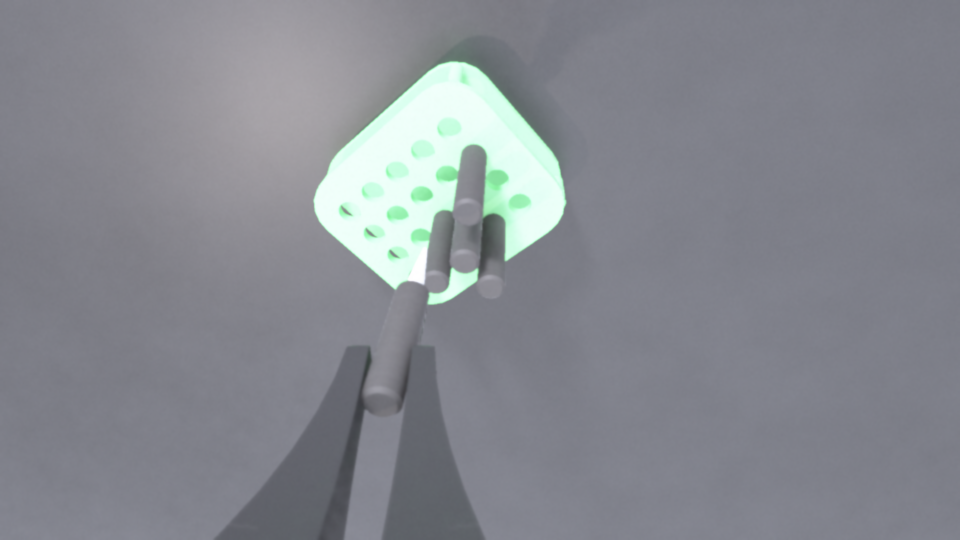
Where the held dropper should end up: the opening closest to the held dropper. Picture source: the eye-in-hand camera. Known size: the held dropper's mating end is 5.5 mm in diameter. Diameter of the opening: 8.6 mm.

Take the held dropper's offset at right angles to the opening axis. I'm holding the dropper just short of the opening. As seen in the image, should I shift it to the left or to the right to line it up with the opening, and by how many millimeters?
To the right, 3 mm

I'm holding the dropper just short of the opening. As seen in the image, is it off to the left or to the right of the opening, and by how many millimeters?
To the left, 3 mm

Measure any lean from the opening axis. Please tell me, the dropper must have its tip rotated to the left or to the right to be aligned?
To the left.
